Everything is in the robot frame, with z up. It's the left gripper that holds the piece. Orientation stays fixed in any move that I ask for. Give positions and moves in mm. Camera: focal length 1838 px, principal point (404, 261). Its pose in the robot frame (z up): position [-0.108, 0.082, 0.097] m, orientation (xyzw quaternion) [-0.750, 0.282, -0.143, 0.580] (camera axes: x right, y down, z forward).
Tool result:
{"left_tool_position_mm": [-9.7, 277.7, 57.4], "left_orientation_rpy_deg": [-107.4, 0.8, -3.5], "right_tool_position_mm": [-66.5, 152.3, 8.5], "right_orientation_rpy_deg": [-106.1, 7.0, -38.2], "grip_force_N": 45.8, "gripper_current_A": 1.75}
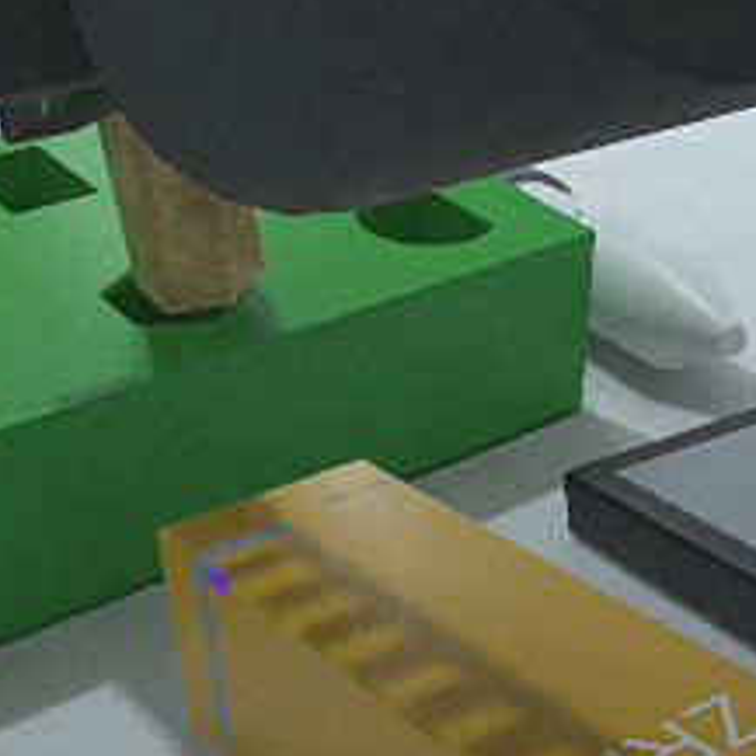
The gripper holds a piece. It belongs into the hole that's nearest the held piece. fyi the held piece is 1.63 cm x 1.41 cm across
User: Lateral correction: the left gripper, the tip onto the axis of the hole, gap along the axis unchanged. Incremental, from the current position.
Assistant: [-3.0, 1.6, 0.4]
